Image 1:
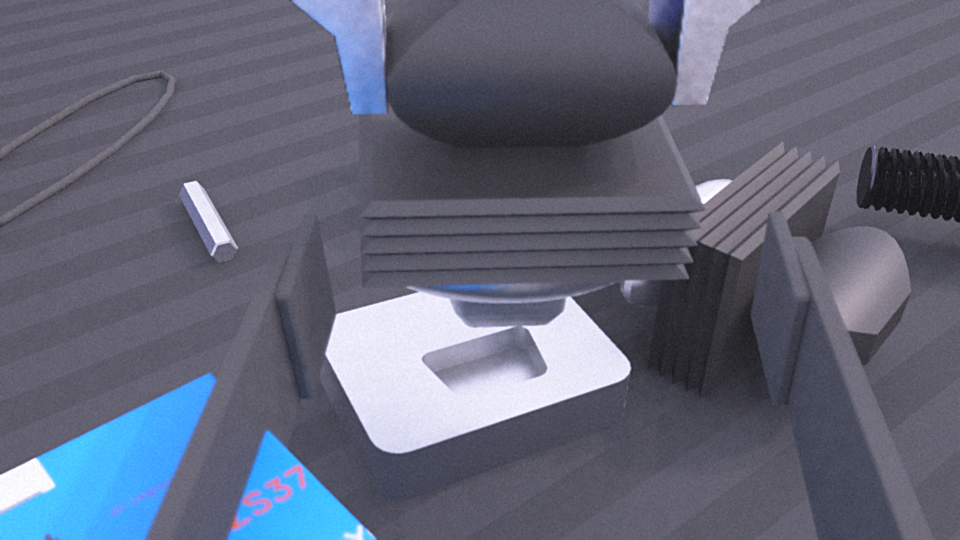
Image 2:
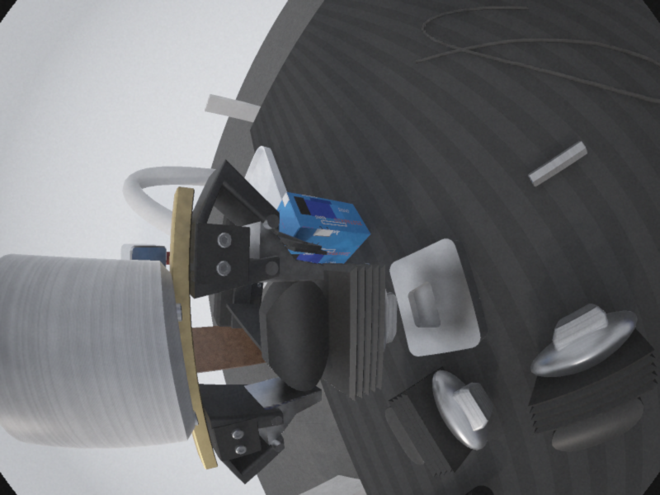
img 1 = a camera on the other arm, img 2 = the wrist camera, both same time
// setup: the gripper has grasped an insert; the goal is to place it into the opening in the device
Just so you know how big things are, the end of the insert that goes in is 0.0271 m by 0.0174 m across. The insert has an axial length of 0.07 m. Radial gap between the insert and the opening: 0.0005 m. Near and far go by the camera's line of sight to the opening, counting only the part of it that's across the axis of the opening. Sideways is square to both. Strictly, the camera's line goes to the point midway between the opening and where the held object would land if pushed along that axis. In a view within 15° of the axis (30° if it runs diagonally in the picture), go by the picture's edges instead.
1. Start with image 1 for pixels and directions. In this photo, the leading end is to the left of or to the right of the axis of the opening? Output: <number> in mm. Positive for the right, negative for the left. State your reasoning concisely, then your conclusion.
Leading end at [504, 303], opening at [489, 362]
Gap along the axis ≈ 24.2 mm
Pushed straight in, it lands at [500, 388]
Its miss has a component of 12.7 px to the right
Scale that way ≈ 4.38 px/mm
Offset = 12.7 / 4.38 = 2.9 mm
=> 2.9
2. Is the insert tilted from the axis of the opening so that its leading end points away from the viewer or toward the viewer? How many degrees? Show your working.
Leading end at [504, 303]
50 mm back along its center line: [523, 92]
If it were straight, that would be at [515, 81]
The difference has a component of 9.9 px toward the viewer
At about 2.37 px/mm, that's 9.9 / 2.37 = 4.2 mm
Its tail end leans asin(4.2 / 50) = 5° that way, so its leading end points away from the viewer
=> away, 5 degrees
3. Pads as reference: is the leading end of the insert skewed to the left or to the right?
left
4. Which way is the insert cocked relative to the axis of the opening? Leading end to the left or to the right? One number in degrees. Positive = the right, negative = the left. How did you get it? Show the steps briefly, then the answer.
Leading end at [504, 303]
50 mm back along its center line: [523, 92]
If it were straight, that would be at [515, 81]
The difference has a component of 8.4 px to the right
At about 5.65 px/mm, that's 8.4 / 5.65 = 1.5 mm
Its tail end leans asin(1.5 / 50) = 2° that way, so its leading end points to the left
=> -2
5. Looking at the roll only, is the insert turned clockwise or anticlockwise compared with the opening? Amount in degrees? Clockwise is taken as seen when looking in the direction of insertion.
clockwise, 20 degrees
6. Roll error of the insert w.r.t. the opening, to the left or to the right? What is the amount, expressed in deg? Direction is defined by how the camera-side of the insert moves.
left, 20 degrees
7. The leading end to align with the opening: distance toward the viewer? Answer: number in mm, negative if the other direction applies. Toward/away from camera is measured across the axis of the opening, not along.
-8.7
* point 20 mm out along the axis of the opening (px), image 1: [491, 293]
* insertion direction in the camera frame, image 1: [-0.02, 0.82, 0.57]
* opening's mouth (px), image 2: [423, 307]
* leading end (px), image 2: [387, 314]
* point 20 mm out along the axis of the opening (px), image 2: [404, 312]
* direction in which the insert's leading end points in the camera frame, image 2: [0.83, 0.01, 0.55]
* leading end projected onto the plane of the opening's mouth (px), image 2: [411, 307]
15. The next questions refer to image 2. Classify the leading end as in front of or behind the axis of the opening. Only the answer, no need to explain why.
behind
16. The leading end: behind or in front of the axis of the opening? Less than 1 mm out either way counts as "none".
behind
